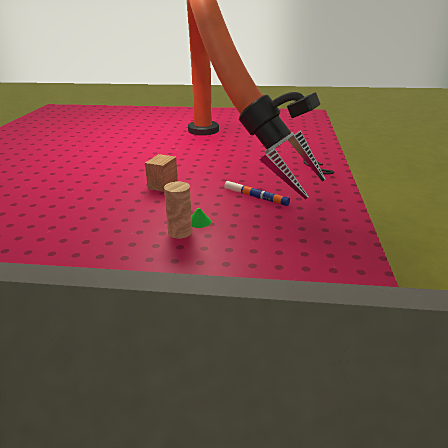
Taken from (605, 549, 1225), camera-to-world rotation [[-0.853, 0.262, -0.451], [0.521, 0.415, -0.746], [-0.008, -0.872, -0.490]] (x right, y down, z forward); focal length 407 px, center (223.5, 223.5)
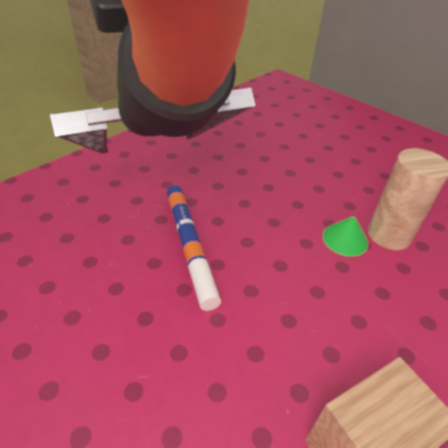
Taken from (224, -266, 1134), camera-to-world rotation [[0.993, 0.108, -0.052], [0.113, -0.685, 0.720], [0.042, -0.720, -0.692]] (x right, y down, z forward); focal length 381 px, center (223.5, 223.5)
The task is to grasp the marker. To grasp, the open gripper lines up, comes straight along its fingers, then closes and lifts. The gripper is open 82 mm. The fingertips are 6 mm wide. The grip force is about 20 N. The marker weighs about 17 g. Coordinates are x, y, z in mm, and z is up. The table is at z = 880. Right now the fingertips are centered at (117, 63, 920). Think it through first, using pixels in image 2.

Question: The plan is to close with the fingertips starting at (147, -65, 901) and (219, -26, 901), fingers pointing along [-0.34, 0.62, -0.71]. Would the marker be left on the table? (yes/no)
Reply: Open fingertips: (146, 251) and (238, 227)
Their height above the table: 21 mm
Way in: clear.
Between the pads: nothing. They close 3 mm to the side of it.
Answer: yes
